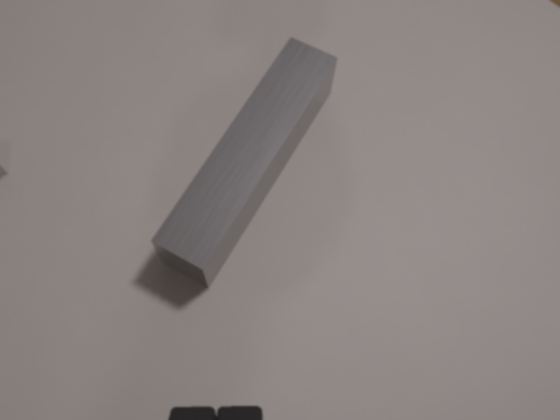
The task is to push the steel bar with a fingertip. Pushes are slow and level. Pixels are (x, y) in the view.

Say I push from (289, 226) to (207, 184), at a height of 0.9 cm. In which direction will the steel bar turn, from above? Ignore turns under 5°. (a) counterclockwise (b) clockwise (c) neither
b
